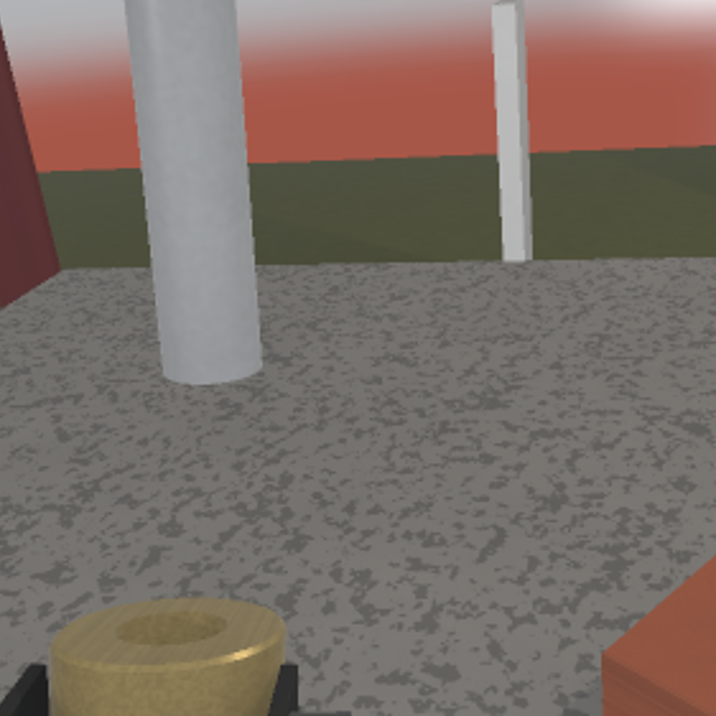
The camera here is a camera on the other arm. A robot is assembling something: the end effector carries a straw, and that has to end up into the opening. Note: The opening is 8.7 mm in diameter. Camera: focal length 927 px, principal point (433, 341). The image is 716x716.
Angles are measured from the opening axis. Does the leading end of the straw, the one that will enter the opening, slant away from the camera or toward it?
away

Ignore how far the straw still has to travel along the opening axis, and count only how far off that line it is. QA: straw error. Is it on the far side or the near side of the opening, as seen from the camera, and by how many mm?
Near side, 4.5 mm

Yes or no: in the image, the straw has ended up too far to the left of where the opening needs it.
No

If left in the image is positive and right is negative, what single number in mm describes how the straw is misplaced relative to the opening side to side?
-3.0 mm

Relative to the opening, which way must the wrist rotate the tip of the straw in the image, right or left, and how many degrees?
Left, 5 degrees
